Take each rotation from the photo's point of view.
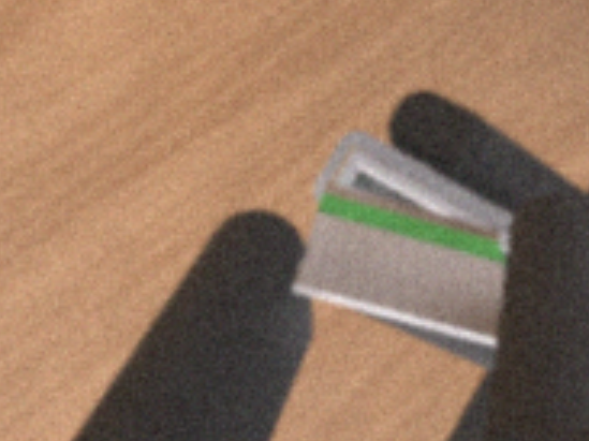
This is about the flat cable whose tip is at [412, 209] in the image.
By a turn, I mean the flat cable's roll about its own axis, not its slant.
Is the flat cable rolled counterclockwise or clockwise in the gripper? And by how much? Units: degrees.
Clockwise, 21 degrees
